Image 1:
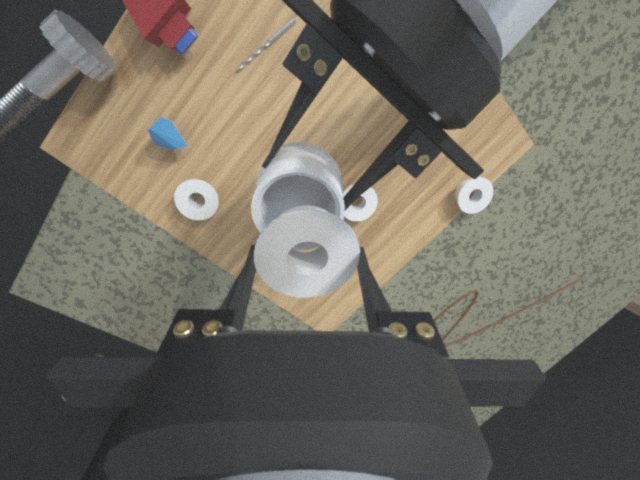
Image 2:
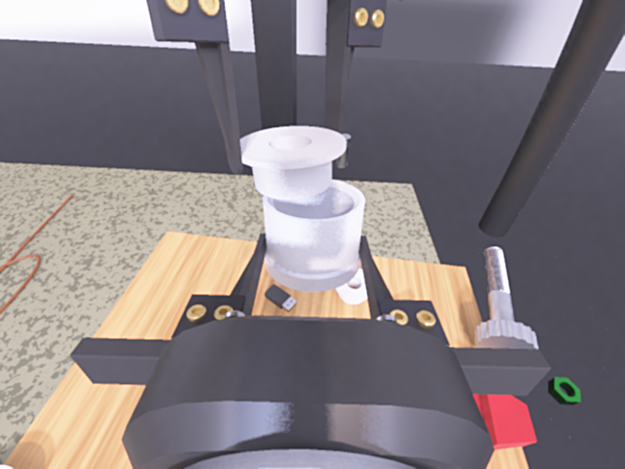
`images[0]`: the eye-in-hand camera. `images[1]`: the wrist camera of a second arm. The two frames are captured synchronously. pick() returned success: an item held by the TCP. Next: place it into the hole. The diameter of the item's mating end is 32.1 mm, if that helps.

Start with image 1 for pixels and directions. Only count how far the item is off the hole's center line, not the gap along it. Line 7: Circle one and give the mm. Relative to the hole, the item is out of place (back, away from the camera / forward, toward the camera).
Back, away from the camera, 10.0 mm
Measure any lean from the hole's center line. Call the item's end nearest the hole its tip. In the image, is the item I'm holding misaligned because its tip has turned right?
No
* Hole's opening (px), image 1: (298, 213)
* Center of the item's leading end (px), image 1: (305, 237)
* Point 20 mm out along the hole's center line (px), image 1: (296, 237)
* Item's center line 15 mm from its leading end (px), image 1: (307, 256)
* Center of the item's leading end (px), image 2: (293, 181)
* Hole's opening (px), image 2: (313, 196)
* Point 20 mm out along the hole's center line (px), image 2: (314, 148)
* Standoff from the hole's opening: 4.1 mm
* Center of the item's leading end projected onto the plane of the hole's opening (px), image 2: (293, 190)
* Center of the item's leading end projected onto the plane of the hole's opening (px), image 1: (305, 232)
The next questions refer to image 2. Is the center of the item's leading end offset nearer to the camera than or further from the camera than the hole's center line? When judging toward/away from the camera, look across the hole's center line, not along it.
Further
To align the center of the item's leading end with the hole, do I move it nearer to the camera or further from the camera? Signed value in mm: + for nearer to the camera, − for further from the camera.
6.6
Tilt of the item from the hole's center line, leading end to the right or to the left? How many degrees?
Right, 3.0 degrees
